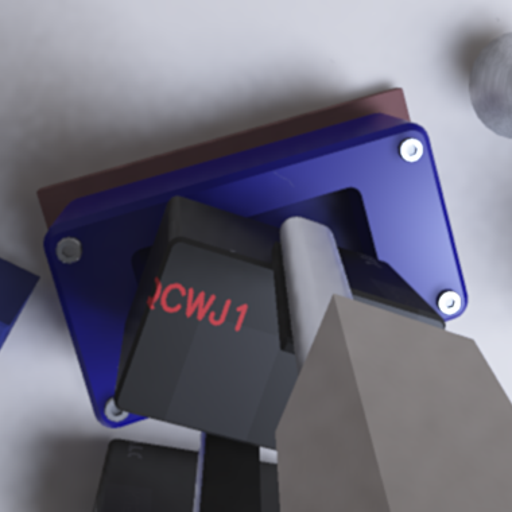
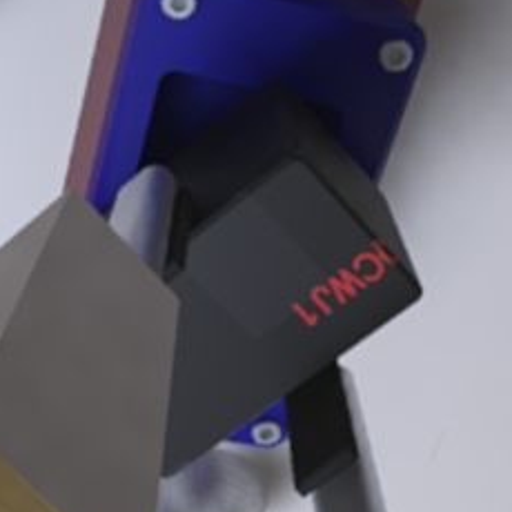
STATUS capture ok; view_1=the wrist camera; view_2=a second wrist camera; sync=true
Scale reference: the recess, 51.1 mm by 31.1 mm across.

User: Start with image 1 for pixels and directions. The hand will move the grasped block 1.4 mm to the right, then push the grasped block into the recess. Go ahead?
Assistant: No. Turn the grasped block 35 deg anticlockwise, as seen from its tail end. Then make that move, and slide it straight in.

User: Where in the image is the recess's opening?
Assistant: x=264, y=285

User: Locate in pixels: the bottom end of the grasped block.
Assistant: x=260, y=295

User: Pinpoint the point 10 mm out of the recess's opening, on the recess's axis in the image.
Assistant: x=270, y=302

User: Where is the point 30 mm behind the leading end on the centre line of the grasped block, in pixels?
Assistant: x=285, y=362

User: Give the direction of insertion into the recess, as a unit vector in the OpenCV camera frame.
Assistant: [-0.13, -0.06, 0.99]

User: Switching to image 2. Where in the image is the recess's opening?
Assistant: x=216, y=228

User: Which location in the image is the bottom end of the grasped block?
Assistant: x=217, y=231

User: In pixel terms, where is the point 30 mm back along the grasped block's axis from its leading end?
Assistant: x=226, y=328

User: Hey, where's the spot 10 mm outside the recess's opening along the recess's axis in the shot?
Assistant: x=220, y=256

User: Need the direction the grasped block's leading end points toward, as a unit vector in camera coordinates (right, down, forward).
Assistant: [-0.07, -0.45, 0.89]

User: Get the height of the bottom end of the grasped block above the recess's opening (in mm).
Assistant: 3.8 mm

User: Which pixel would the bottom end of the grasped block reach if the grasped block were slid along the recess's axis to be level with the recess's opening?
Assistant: x=215, y=221

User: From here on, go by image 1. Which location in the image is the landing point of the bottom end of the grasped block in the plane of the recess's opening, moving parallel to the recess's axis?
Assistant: x=258, y=289
